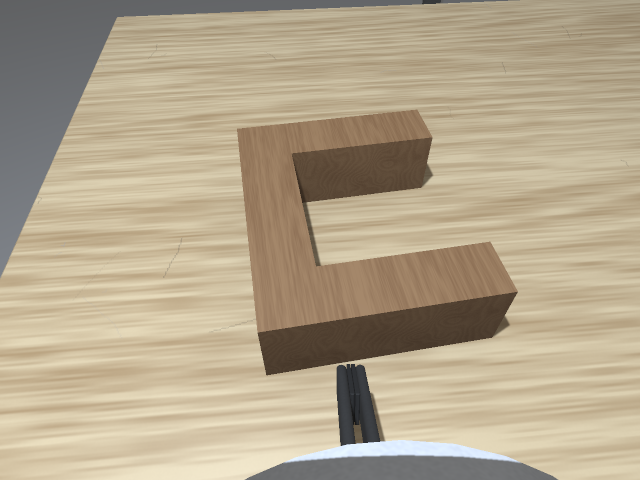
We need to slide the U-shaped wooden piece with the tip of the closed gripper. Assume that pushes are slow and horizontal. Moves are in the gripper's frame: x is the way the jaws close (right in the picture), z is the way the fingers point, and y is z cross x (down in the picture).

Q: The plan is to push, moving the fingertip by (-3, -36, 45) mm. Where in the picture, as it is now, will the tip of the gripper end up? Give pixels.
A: (337, 244)

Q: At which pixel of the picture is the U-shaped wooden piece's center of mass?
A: (332, 226)

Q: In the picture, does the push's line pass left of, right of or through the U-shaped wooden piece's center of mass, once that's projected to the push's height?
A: Through it

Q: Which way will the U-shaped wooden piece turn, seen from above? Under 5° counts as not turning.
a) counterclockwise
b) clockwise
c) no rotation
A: c

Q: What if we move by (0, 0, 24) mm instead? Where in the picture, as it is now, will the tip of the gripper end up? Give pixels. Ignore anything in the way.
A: (346, 348)

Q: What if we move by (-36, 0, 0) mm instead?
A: (241, 378)
